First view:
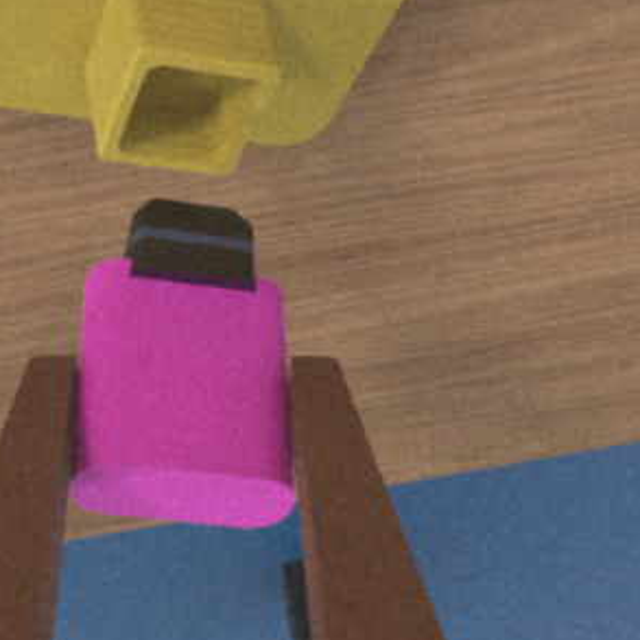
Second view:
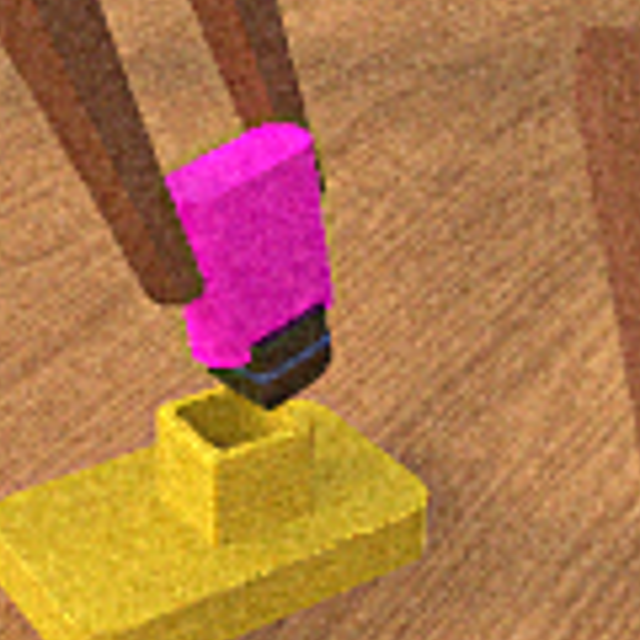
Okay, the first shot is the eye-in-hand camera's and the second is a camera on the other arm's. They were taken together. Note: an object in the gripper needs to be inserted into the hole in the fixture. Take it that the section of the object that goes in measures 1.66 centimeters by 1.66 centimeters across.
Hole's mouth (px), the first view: (188, 118)
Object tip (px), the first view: (184, 235)
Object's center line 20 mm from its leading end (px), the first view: (183, 347)
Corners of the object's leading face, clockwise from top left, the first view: (146, 196), (239, 209), (219, 270), (132, 259)
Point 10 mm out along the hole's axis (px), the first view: (199, 171)
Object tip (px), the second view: (272, 379)
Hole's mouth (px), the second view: (234, 416)
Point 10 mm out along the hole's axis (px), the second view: (234, 367)
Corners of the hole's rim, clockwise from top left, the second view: (169, 408), (248, 382), (300, 424), (219, 453)
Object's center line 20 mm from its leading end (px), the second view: (256, 281)
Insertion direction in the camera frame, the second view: [-0.01, 0.93, 0.37]
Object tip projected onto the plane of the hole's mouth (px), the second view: (272, 441)
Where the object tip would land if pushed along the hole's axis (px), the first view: (172, 170)
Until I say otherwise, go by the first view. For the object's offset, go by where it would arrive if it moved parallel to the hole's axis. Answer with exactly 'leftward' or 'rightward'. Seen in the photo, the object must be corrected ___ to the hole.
rightward
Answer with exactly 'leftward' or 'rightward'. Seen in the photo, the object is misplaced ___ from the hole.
leftward
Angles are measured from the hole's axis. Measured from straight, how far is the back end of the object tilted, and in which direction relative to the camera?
5°, toward the camera
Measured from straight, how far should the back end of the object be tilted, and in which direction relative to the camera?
5°, away from the camera
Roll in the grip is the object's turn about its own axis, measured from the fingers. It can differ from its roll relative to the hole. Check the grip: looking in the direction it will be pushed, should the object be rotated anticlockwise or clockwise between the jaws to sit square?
It should be rotated anticlockwise between the jaws.
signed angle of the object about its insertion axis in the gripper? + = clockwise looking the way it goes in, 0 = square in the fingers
+11°
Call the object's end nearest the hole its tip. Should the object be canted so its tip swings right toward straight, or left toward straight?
Left
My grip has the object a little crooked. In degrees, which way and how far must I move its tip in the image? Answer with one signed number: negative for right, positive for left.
8°
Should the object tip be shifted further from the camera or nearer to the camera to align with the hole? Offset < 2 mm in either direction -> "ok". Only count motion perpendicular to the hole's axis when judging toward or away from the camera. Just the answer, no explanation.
Nearer
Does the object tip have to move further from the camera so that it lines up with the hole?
No
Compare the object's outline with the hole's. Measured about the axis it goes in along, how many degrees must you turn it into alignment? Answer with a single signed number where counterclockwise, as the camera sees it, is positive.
-8 degrees
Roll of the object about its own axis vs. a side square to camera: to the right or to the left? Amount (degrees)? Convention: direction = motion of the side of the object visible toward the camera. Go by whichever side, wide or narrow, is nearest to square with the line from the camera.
11° right
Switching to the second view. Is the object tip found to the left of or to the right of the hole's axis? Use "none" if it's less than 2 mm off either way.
Right
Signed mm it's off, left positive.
-6.6 mm
